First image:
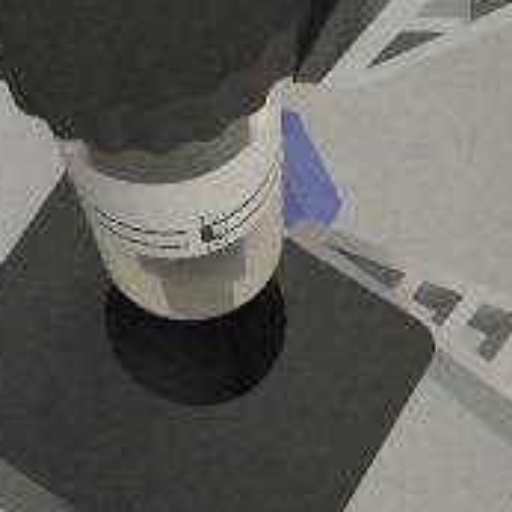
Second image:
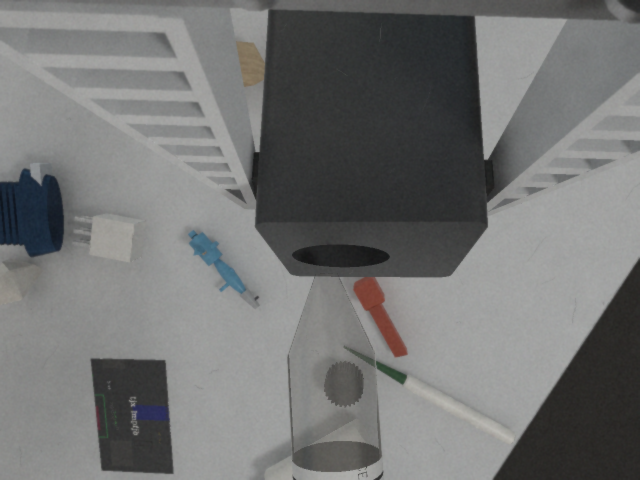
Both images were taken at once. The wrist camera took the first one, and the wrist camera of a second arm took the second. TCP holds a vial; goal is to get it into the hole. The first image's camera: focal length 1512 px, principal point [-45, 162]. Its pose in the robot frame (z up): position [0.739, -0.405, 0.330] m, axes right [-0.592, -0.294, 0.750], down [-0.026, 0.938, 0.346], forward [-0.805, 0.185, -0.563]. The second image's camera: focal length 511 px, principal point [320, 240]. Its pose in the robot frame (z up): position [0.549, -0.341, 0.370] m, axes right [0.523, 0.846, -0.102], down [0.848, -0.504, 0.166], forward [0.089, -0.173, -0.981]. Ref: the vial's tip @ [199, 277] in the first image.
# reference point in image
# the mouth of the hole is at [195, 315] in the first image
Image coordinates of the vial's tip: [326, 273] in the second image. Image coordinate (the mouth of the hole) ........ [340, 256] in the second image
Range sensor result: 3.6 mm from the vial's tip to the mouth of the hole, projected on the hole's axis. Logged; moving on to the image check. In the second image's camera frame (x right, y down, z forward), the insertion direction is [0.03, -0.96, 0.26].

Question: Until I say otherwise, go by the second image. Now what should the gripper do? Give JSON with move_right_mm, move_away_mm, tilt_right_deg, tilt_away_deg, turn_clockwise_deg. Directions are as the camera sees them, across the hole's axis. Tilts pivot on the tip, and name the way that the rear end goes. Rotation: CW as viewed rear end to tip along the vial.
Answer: {"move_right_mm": 3.3, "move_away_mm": -2.4, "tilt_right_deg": -5, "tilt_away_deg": -11, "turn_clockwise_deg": 0}
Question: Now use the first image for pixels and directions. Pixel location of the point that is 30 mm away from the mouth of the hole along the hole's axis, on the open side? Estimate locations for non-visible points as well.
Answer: [234, 256]
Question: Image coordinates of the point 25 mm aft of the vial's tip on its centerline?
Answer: [186, 213]
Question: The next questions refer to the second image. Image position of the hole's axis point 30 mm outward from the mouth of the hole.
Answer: [338, 389]
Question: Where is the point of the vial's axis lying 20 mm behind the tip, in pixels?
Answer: [331, 358]
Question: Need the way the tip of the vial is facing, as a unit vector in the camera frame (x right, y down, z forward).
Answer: [-0.06, -1.00, 0.08]
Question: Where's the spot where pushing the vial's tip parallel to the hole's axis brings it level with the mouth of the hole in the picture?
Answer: [326, 258]
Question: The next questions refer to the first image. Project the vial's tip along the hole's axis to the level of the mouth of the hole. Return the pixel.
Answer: [195, 284]
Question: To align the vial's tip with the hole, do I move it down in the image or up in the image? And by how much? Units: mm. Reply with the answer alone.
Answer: 4 mm down
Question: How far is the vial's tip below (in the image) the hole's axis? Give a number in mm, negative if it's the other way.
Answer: -4
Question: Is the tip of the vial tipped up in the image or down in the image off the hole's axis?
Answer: Down
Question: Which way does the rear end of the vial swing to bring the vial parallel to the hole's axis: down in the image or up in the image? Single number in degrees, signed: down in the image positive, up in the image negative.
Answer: 3
